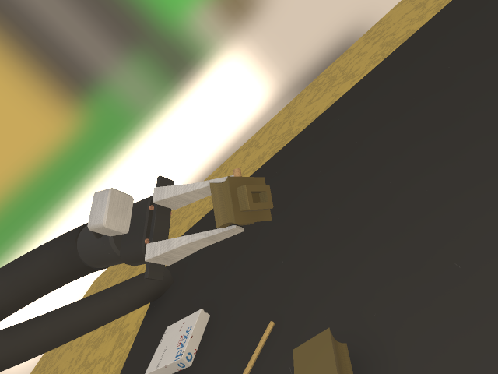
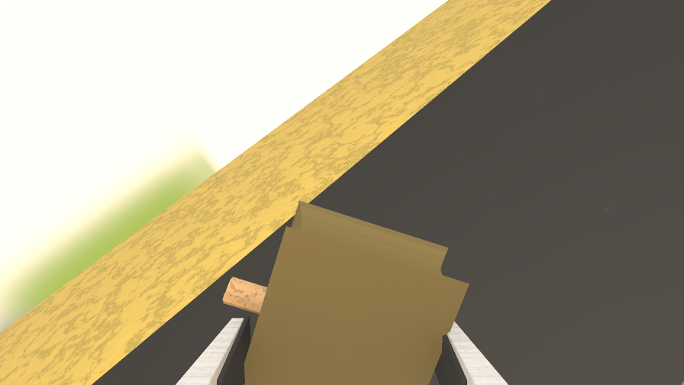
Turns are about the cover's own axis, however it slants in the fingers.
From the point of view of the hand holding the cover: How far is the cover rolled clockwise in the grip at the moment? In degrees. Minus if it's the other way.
18
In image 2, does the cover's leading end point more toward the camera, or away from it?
away
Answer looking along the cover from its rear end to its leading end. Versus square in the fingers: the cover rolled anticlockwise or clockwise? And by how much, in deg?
18° clockwise
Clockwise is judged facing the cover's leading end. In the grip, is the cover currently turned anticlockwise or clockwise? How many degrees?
18° anticlockwise
